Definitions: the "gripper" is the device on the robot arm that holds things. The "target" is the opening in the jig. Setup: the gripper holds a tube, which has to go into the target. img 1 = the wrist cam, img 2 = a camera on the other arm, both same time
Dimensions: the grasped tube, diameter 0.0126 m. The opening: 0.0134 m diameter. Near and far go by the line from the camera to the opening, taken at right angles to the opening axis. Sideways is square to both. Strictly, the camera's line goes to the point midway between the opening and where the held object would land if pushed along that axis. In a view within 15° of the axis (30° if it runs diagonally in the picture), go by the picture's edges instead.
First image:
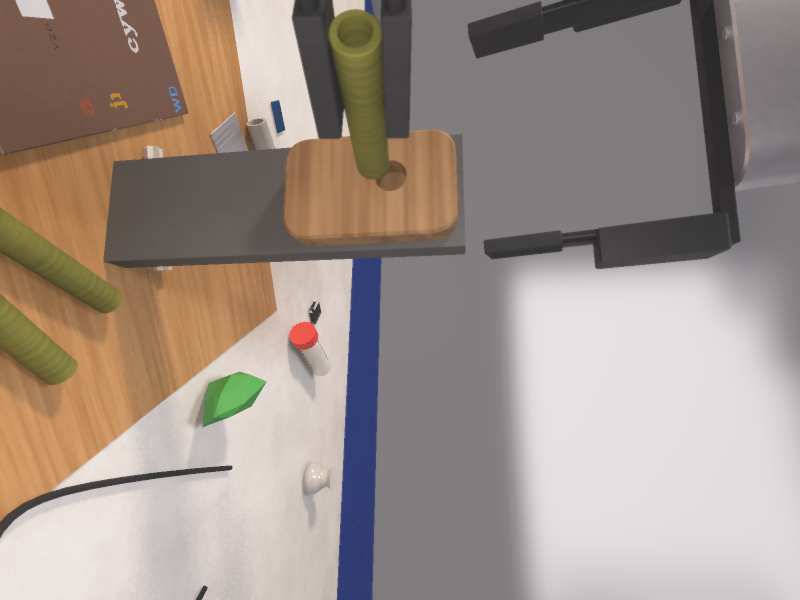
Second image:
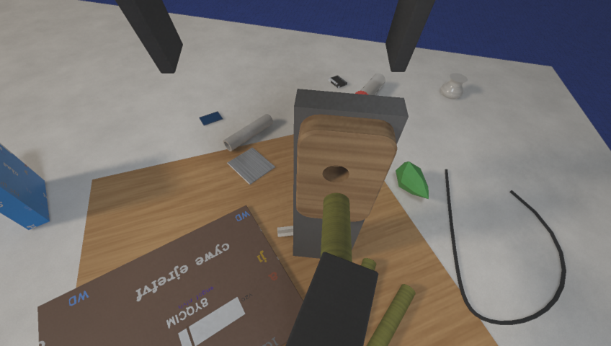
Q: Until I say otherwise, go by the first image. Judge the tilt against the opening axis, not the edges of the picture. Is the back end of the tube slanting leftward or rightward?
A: It slants rightward.
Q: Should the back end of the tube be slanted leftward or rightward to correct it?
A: It should be slanted leftward.
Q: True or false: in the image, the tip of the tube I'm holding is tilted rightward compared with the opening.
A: False
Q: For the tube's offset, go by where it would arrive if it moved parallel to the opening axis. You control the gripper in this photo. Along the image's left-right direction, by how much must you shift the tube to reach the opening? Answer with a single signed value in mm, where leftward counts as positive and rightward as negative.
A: -5 mm
